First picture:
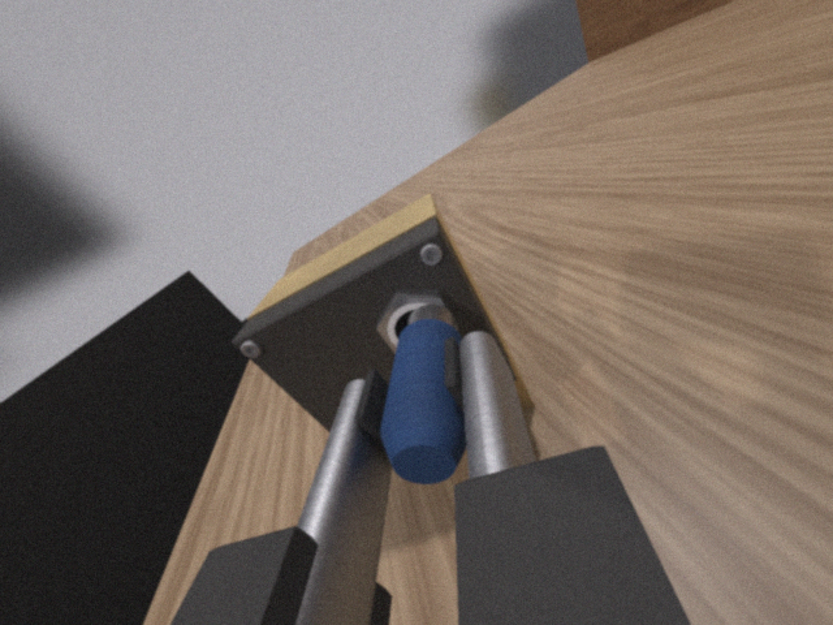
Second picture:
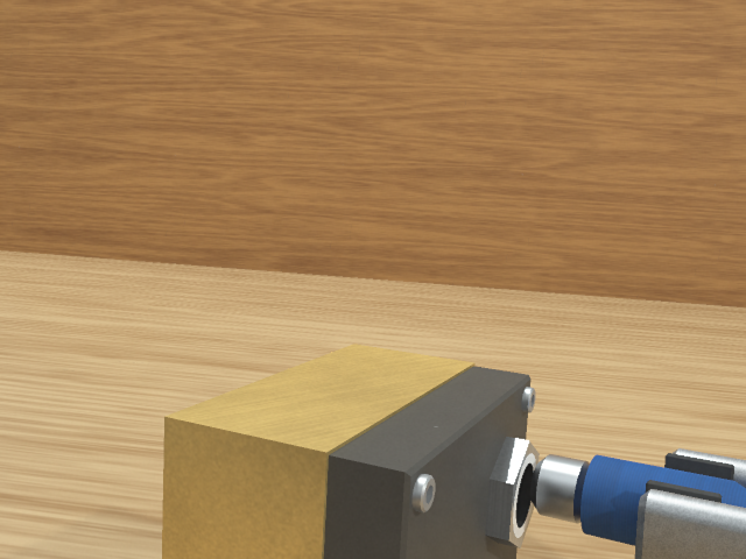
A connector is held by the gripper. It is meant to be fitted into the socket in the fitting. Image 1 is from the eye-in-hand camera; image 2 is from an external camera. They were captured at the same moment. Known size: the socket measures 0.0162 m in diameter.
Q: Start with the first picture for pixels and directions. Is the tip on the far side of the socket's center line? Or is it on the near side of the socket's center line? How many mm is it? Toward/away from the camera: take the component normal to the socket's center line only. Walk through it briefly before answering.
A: The first picture: tip at (431, 321), socket at (418, 329)
The second picture: tip at (537, 482), socket at (524, 495)
Let g be the gap along the axis, d the offset away from the first picture's camera, and s the offset to the right in the first picture
s ≈ 4.9 mm
In the first picture it looks -2.7 mm out along the axis: 0.55 g + 0.83 d - 0.03 s = -2.7
In the second picture it looks 2.6 mm out along the axis: 0.98 g - 0.01 d + 0.22 s = 2.6
Solving: g = 1.5 mm, d = -4.1 mm
Answer: Near side, 4.1 mm
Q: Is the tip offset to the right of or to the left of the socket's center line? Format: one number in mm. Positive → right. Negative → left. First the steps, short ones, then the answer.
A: Tip at (431, 321), socket at (418, 329)
Gap along the axis ≈ 1.5 mm
Pushed straight in, it lands at (431, 318)
Its miss has a component of 14.2 px right
Scale that way ≈ 2.92 px/mm
Offset = 14.2 / 2.92 = 4.9 mm
Answer: 4.9
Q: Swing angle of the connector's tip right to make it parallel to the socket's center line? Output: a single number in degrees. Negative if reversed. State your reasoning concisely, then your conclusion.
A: Tip at (431, 321)
50 mm back along its center line: (424, 453)
If it were straight, that would be at (445, 451)
The difference has a component of 21.1 px left
At about 4.9 px/mm, that's 21.1 / 4.9 = 4.3 mm
Its rear end leans asin(4.3 / 50) = 5° that way, so its tip points right
Answer: -5
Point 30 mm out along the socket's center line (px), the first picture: (420, 391)
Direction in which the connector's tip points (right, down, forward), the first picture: [0.04, -0.53, 0.85]
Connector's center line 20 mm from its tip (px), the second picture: (616, 499)
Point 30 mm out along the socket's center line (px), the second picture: (649, 522)
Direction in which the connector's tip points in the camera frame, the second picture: [-0.86, -0.09, 0.49]
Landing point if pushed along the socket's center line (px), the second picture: (531, 481)
